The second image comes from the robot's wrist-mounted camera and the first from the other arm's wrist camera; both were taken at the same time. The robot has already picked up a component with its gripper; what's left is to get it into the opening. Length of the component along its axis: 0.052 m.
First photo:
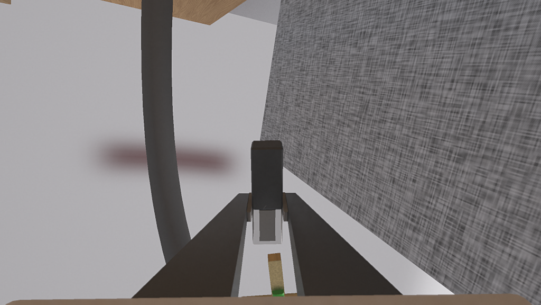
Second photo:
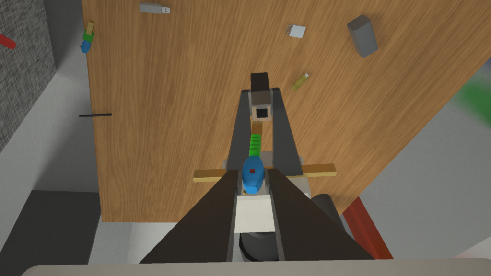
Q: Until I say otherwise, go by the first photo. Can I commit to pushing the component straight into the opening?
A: Not yet. Tilt the component's tail end 6° left, pivoting on its tip. Move the component 3.2 mm left and 0.6 mm to the far side. Then slide it straight in.

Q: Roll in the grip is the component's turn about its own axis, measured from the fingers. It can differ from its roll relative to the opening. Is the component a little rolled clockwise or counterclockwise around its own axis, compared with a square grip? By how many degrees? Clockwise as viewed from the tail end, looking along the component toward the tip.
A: Unclear from this view: somewhere between 13° clockwise and 17° counterclockwise. I'd look again from closer, or from another side.

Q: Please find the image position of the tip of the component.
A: (274, 257)

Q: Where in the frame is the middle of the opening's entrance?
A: (267, 236)

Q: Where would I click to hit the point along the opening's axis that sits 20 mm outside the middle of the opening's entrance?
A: (267, 271)

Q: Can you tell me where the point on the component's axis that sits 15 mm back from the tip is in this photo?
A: (277, 283)

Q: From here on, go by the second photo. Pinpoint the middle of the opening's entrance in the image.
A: (261, 113)

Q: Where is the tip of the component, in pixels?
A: (257, 124)

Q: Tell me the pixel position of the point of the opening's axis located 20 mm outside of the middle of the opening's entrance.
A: (263, 132)

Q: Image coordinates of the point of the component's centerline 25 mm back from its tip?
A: (255, 152)

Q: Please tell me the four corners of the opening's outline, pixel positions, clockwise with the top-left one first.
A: (256, 109), (267, 108), (267, 117), (256, 118)

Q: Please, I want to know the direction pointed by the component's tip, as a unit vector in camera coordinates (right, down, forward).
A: [0.09, -0.68, 0.73]

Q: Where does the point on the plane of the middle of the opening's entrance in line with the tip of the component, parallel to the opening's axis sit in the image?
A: (257, 114)

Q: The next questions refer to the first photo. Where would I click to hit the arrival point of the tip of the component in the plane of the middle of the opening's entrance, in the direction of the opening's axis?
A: (274, 237)
